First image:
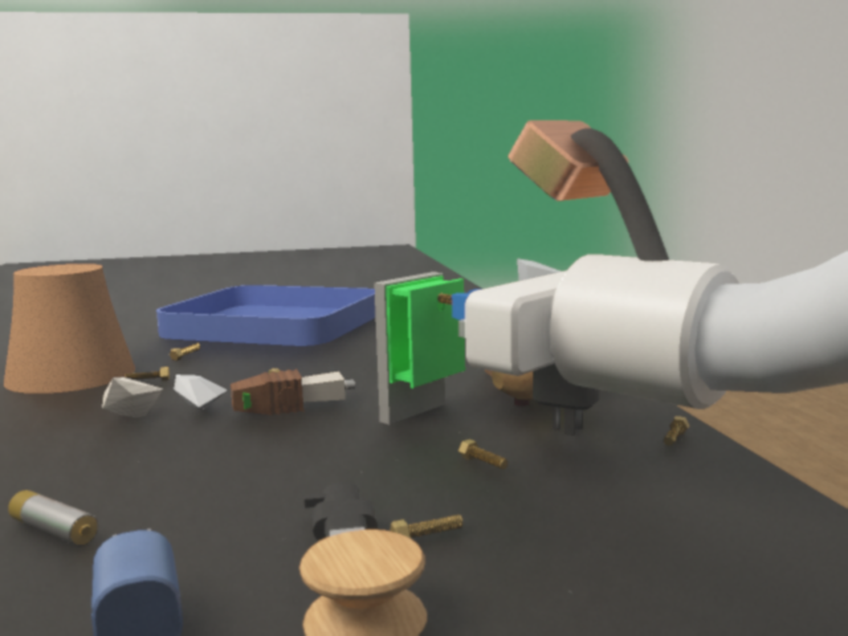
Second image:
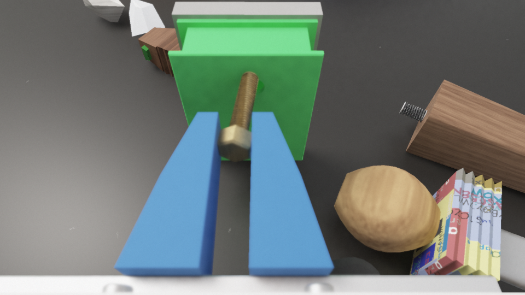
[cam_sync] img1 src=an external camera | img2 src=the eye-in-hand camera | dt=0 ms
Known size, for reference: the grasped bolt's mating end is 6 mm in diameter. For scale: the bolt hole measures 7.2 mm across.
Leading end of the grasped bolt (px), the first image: (440, 298)
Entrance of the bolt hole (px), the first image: (441, 305)
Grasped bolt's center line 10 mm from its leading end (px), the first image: (451, 300)
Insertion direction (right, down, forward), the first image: [-0.73, -0.12, 0.67]
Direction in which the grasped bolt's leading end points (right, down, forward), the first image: [-0.64, -0.13, 0.76]
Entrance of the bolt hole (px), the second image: (254, 87)
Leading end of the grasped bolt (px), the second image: (250, 78)
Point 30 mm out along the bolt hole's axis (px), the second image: (253, 156)
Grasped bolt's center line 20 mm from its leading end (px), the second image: (240, 121)
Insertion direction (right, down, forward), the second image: [0.00, -0.81, 0.59]
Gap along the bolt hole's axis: 1 mm
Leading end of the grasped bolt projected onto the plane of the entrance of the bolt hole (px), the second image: (250, 76)
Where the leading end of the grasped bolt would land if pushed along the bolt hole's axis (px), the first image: (439, 298)

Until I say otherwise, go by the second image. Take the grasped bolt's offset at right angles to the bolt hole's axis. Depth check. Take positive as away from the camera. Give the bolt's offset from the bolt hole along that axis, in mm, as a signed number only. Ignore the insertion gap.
-5

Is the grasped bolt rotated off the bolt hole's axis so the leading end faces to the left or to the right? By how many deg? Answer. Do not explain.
7° right

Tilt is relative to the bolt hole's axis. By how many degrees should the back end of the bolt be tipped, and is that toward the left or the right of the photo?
7°, toward the right.

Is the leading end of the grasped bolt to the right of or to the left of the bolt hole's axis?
Left

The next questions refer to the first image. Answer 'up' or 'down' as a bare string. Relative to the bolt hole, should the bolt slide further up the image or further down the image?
down

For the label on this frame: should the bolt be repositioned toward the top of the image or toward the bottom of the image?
Bottom

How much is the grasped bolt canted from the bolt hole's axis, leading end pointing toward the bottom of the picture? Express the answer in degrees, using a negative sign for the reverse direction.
-2
